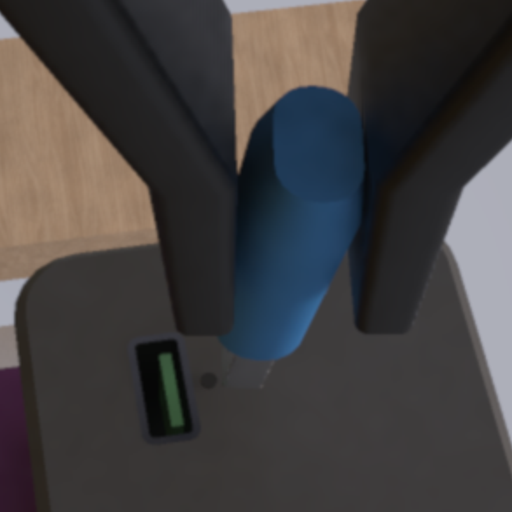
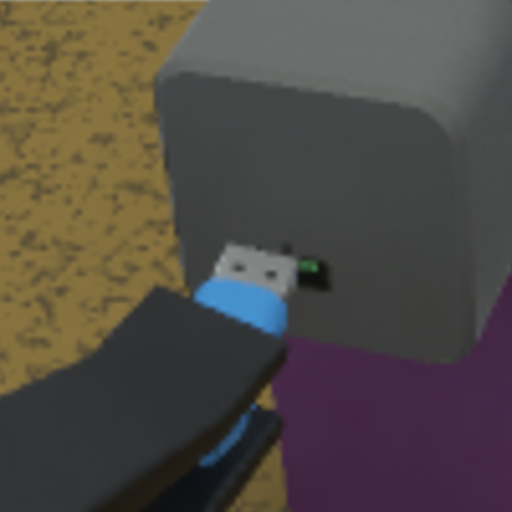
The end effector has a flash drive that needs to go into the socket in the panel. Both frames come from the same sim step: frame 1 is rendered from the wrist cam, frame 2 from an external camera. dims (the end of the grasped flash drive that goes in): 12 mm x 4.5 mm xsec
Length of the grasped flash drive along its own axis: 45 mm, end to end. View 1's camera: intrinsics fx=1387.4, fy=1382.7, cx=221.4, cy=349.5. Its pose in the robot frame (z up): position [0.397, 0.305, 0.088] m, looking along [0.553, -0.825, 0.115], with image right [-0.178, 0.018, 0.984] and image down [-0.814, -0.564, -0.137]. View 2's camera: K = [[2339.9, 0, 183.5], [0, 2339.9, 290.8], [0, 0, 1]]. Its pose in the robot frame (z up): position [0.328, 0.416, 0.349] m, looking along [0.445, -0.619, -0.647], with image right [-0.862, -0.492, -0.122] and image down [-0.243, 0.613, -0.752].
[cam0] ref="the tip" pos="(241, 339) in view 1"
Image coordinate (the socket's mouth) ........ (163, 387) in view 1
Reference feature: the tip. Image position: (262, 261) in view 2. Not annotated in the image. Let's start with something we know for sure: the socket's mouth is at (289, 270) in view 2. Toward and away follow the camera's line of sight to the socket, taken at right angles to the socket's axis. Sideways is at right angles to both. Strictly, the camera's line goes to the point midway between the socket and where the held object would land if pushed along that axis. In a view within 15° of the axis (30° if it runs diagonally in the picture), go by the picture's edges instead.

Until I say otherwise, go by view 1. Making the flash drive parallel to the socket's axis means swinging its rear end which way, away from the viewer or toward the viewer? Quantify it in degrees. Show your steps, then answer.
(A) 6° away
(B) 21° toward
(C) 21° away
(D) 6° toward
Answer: If it were straight, the flash drive would be seen about 29° from end-on
It's seen about 23° from end-on
Its rear end leans 29 - 23 = 6° toward the viewer, so its tip points away from the viewer
=> A
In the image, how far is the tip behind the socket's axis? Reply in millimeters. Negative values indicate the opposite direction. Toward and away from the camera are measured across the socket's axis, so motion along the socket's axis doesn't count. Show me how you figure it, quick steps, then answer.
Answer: View 1: tip at (241, 339), socket at (163, 387)
View 2: tip at (262, 261), socket at (289, 270)
Let g be the gap along the axis, d the offset away from view 1's camera, and s the offset to the right in view 1
s ≈ 8.6 mm
In view 1 it looks 5.5 mm out along the axis: 0.45 g + 0.89 d - 0.05 s = 5.5
In view 2 it looks 1.0 mm out along the axis: 0.73 g + 0.18 d - 0.66 s = 1.0
Solving: g = 8.6 mm, d = 2.3 mm
=> 2.3
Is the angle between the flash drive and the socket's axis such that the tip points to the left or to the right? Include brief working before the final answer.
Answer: Tip at (241, 339)
30 mm back along its center line: (287, 221)
If it were straight, that would be at (256, 188)
The difference has a component of 32.0 px to the right
At about 10.63 px/mm, that's 32.0 / 10.63 = 3.0 mm
Its rear end leans asin(3.0 / 30) = 6° that way, so its tip points to the left
=> Left
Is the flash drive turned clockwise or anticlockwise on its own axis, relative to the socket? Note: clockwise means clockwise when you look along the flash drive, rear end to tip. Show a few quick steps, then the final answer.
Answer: Across its tip, its midline runs from (221, 338) to (260, 340)
Matched to the socket, that would run from (221, 341) to (260, 337)
So it's rolled about 9° clockwise
=> Clockwise
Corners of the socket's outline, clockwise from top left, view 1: (133, 343), (176, 338), (194, 432), (149, 439)
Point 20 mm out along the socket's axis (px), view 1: (163, 303)
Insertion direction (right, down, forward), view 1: [-0.04, 0.47, 0.88]
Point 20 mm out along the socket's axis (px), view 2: (244, 349)
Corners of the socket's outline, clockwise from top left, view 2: (252, 251), (324, 264), (327, 288), (255, 275)
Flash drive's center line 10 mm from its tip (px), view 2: (246, 298)
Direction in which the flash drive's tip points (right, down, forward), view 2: [0.28, -0.59, 0.75]
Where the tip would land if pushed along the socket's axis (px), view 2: (282, 227)
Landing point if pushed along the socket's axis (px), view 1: (237, 373)
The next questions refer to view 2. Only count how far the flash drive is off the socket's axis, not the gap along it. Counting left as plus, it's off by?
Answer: 4.6 mm
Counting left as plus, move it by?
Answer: -4.6 mm
